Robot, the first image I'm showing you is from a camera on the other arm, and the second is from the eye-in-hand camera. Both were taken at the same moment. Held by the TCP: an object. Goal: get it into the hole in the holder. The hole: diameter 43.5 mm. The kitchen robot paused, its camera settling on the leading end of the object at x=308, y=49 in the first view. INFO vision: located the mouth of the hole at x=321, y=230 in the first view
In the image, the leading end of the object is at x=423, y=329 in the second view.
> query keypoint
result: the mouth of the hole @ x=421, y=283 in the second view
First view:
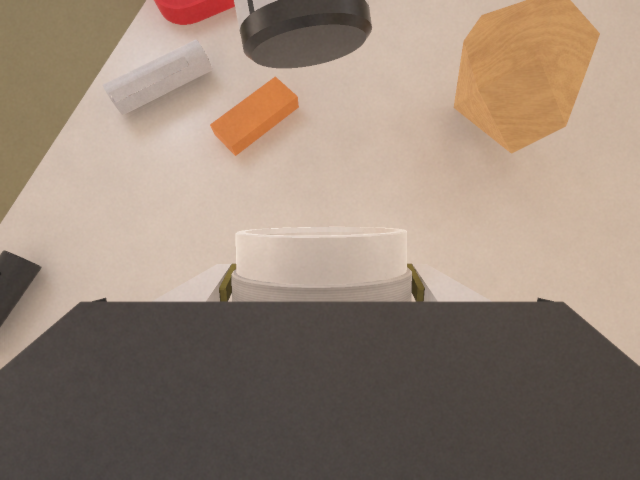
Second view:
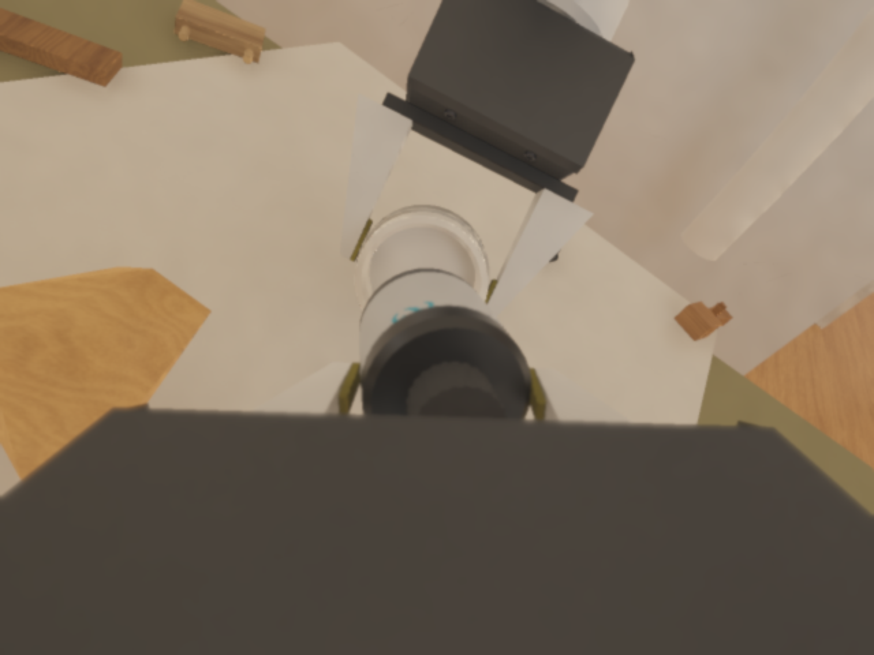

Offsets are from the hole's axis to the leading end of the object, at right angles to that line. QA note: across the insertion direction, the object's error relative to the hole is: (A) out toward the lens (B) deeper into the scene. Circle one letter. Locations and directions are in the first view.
A

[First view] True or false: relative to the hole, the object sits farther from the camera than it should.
False

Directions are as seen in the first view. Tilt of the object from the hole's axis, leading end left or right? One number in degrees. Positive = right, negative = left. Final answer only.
9

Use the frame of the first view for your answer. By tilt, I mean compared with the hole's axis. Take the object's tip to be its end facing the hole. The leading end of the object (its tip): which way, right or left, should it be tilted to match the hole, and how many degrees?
Left, 9°

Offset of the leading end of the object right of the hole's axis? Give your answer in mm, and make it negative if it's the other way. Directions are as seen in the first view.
-3

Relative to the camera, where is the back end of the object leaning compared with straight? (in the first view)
Toward the camera

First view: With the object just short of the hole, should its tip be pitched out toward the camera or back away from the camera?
Out toward the camera
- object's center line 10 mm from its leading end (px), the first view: x=303, y=13
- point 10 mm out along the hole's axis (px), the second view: x=419, y=290
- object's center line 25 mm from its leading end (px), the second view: x=435, y=362
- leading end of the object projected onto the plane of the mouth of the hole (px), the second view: x=429, y=283
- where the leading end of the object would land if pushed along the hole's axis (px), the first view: x=311, y=230
